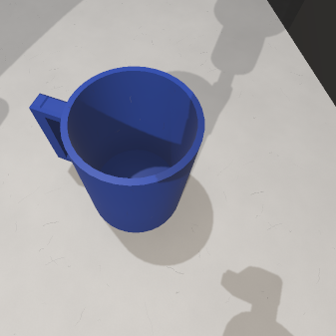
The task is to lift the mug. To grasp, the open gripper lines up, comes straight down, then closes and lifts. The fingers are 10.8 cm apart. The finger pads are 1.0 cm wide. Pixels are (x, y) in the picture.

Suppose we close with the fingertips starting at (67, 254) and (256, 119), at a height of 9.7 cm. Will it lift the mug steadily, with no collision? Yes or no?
No
